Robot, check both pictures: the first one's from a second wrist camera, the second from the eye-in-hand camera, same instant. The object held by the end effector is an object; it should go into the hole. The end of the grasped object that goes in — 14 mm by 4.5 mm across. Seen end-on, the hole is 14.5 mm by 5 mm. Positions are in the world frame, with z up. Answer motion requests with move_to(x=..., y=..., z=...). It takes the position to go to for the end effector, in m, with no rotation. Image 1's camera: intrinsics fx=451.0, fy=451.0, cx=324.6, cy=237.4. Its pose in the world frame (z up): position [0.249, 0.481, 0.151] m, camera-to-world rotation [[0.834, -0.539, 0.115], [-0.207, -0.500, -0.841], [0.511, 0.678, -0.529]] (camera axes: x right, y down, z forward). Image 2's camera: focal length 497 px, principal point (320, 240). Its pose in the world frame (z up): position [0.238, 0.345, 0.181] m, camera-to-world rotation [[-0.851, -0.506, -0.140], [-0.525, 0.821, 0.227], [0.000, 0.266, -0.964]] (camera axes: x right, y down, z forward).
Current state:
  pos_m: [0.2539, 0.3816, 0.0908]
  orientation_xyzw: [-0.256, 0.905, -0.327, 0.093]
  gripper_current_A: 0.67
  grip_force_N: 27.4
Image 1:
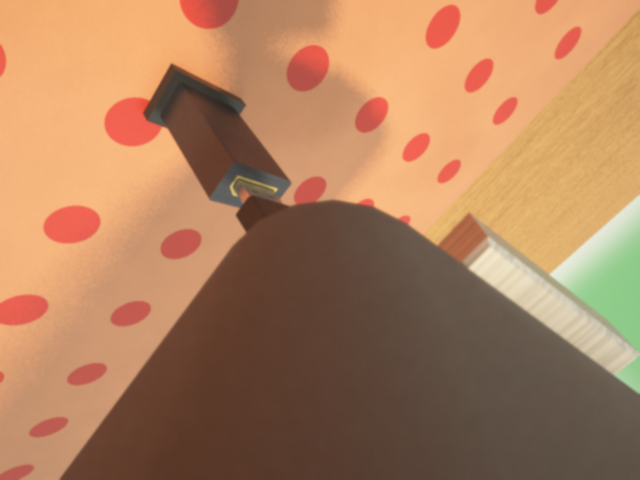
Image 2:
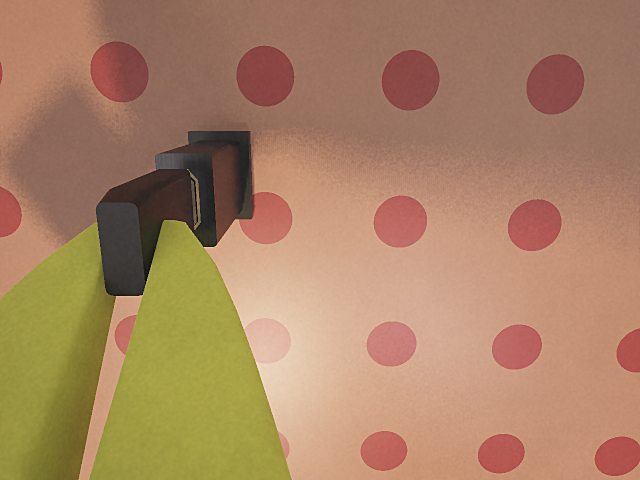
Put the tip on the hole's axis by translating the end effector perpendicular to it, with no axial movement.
move_to(x=0.2540, y=0.3815, z=0.0908)
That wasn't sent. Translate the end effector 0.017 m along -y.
move_to(x=0.2539, y=0.3646, z=0.0908)
